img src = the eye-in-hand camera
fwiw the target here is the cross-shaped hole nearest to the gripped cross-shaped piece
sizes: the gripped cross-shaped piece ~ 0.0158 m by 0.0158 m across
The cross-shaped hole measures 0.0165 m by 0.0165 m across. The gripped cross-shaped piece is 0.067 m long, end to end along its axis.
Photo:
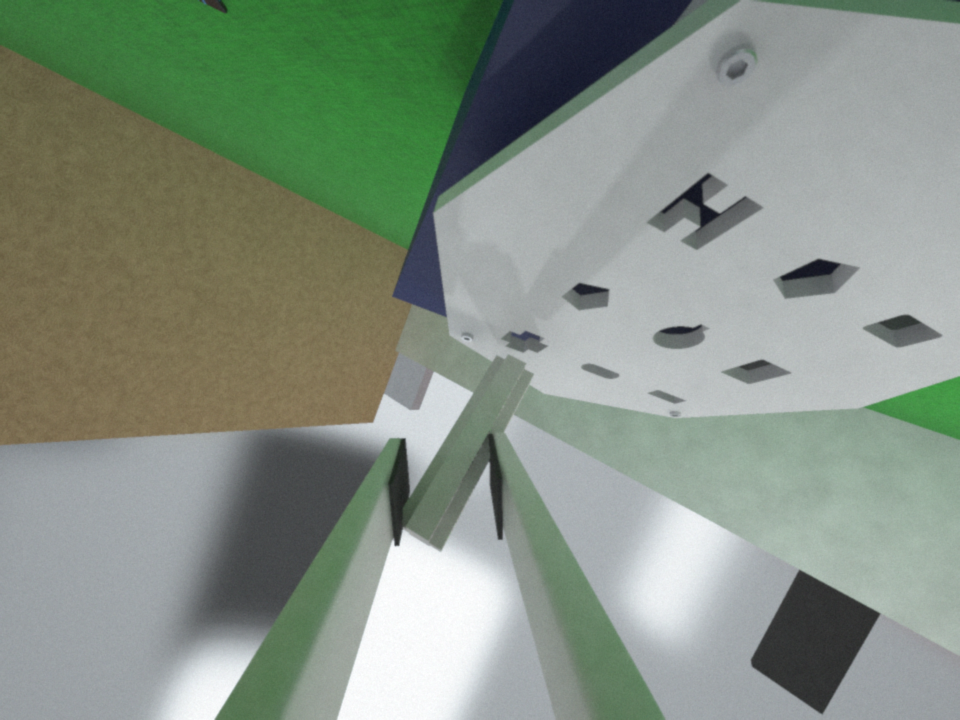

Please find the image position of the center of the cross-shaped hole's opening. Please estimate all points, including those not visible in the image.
(524, 342)

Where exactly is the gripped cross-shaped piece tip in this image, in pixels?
(513, 369)

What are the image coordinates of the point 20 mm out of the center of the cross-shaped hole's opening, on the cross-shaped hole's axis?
(516, 391)

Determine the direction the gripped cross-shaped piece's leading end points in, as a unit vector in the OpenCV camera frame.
[0.47, -0.73, 0.50]

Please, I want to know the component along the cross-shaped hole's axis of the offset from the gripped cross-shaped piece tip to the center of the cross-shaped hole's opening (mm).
9.1 mm

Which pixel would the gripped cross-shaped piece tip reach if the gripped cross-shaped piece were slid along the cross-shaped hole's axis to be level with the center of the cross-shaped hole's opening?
(517, 348)

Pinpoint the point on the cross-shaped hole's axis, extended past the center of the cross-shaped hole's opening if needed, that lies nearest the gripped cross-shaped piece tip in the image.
(520, 364)

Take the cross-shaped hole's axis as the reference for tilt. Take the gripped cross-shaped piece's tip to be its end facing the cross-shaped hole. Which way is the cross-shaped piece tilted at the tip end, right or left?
Right

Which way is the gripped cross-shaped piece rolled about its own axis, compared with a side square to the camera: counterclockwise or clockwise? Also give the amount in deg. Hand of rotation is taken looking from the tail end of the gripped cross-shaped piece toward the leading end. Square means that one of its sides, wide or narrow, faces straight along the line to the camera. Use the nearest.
Counterclockwise, 6°

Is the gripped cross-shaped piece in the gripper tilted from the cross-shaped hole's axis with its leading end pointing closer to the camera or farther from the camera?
Farther

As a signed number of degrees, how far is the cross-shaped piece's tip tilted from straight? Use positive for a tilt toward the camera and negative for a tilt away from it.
-10°

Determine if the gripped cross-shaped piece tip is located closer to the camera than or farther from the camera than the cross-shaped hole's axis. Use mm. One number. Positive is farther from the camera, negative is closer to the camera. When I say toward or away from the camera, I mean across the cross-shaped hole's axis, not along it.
+5.9

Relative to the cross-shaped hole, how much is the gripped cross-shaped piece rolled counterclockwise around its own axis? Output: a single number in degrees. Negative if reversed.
+20
